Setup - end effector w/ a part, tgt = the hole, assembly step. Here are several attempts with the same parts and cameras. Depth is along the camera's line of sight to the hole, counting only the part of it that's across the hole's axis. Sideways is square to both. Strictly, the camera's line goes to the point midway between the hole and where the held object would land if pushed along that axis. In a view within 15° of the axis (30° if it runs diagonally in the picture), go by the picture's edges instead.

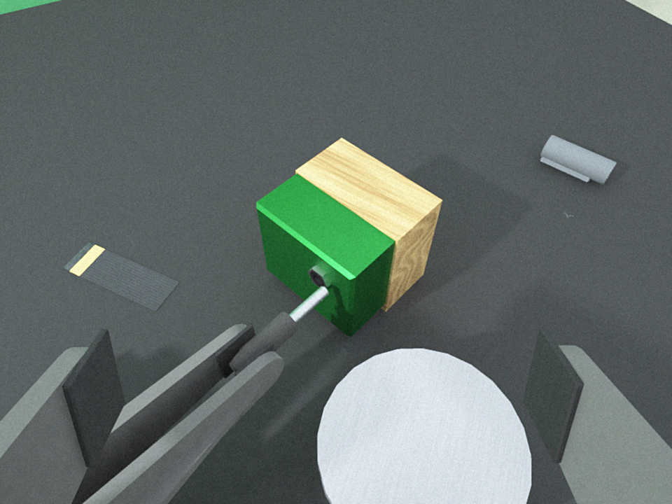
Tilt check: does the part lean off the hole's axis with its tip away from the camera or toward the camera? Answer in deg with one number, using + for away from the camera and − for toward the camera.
0
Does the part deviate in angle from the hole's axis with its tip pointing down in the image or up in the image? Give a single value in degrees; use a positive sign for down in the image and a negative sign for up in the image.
0
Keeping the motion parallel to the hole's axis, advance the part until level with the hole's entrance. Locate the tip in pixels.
(329,286)
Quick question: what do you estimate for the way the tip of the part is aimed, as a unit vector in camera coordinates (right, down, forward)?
[0.68, -0.58, 0.45]

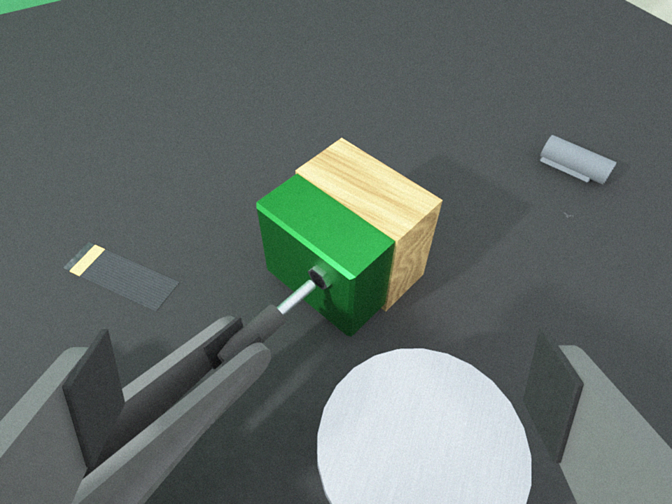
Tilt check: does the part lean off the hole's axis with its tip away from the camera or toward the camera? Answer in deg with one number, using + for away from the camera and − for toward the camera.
0
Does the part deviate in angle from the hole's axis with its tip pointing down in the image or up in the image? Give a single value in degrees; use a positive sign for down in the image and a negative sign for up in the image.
0
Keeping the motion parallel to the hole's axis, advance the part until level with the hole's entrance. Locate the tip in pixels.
(317,279)
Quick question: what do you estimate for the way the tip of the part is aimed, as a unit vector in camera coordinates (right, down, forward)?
[0.68, -0.58, 0.45]

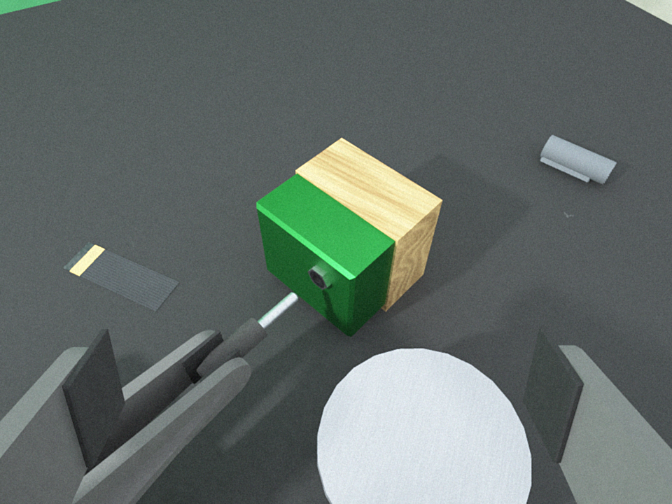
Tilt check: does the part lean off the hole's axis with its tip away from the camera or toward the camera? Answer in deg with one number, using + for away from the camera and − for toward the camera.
0
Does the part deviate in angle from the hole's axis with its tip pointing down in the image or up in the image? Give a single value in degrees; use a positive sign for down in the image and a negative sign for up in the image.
0
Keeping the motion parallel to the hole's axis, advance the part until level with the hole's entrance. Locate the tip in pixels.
(315,278)
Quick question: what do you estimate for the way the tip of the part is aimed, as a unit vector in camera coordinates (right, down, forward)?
[0.68, -0.58, 0.45]

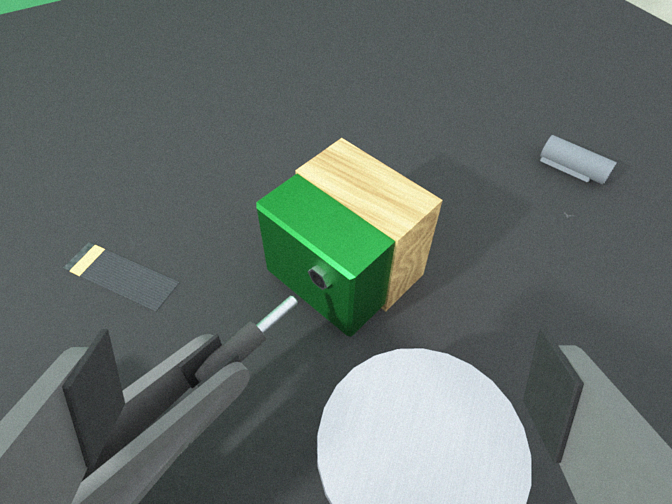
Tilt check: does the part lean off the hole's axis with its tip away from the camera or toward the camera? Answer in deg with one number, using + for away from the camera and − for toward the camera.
0
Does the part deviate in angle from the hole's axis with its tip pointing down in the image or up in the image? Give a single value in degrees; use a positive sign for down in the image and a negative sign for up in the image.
0
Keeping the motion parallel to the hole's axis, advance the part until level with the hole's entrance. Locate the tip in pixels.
(317,279)
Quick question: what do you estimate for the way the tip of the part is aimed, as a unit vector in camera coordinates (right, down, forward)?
[0.68, -0.58, 0.45]

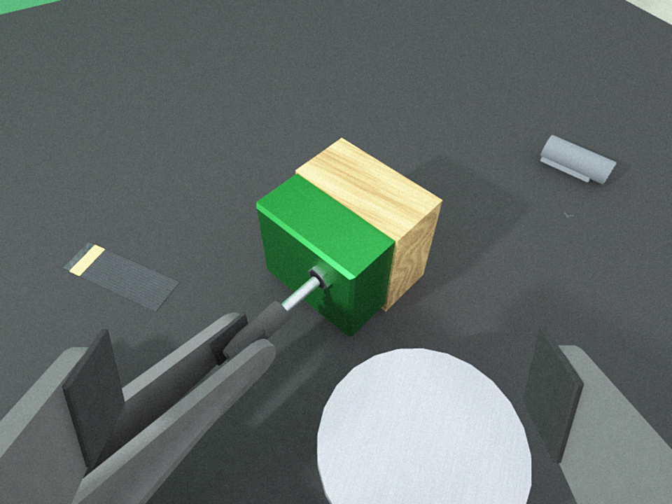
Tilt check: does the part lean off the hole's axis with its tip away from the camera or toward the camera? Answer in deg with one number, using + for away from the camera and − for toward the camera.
0
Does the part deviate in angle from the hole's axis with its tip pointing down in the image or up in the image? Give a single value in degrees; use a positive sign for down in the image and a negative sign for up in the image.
0
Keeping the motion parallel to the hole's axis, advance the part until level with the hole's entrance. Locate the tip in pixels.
(317,279)
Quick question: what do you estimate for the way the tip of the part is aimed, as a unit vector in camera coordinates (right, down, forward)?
[0.68, -0.58, 0.44]

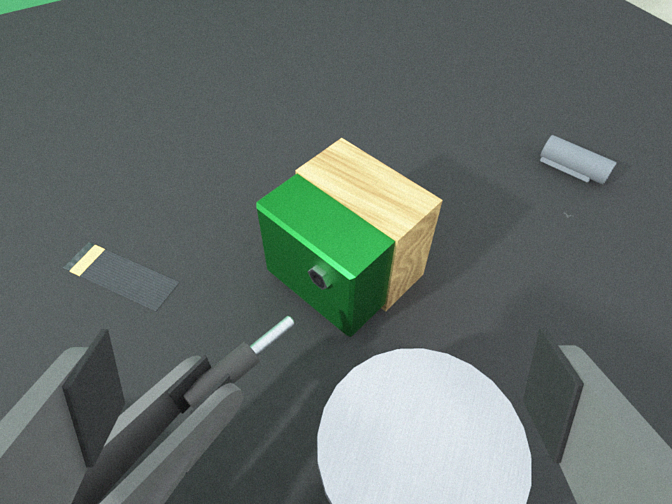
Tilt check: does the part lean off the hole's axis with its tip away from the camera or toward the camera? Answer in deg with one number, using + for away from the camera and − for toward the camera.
-1
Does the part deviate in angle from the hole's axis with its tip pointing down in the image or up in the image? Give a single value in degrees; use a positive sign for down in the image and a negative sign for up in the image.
+2
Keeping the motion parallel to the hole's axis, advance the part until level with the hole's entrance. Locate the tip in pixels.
(329,286)
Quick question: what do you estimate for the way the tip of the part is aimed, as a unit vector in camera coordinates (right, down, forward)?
[0.72, -0.55, 0.43]

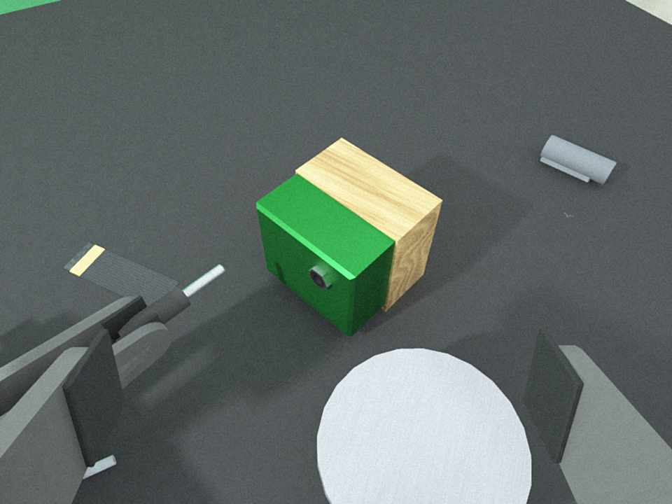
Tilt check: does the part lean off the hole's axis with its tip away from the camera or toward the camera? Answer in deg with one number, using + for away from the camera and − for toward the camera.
-1
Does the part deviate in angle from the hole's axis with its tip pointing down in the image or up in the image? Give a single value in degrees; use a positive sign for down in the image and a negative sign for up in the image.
+2
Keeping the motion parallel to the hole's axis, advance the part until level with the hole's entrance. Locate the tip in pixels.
(263,237)
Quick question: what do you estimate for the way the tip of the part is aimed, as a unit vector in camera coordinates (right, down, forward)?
[0.71, -0.56, 0.43]

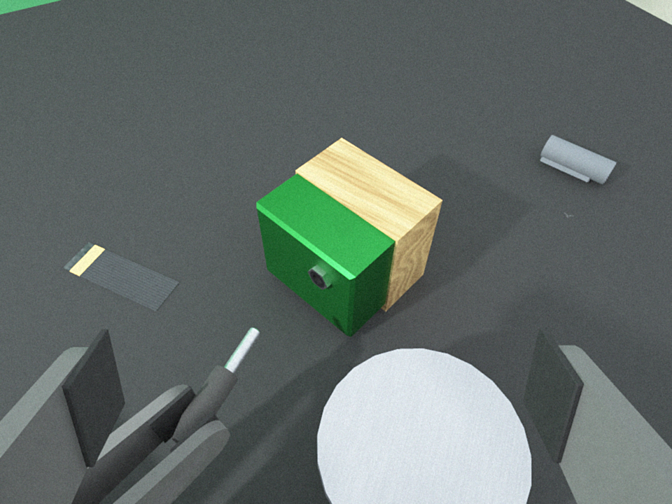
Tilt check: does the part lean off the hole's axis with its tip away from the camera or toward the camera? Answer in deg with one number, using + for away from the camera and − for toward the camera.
+10
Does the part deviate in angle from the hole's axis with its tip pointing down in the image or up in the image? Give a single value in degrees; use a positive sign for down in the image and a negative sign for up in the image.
-15
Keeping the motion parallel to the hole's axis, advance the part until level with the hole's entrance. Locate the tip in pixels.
(317,277)
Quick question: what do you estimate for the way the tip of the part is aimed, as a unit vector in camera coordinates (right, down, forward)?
[0.43, -0.69, 0.58]
